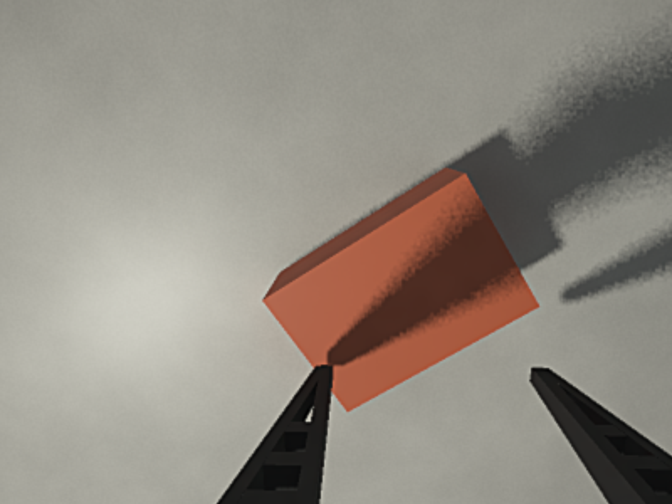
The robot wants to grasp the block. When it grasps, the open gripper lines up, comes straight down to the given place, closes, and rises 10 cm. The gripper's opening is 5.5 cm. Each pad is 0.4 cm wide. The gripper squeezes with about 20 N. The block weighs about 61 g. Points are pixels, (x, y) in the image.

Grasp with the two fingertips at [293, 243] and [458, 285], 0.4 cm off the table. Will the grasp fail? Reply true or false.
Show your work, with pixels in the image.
Way in: a finger hits the block at [494, 307].
Answer: true
